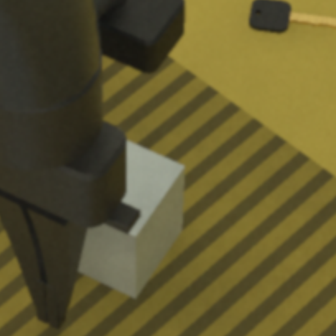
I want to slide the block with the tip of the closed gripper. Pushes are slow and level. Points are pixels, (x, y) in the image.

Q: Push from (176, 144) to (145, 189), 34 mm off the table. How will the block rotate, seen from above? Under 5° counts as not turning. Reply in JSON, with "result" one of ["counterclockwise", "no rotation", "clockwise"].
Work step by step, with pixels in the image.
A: In the image, it goes mostly down.
The center of mass is at (127, 218). Projected to the push's height, it's at (127, 213).
The push's line passes through the center of mass.
Pushing down, through the center of mass, slides it with almost no turn.
Answer: {"result": "no rotation"}
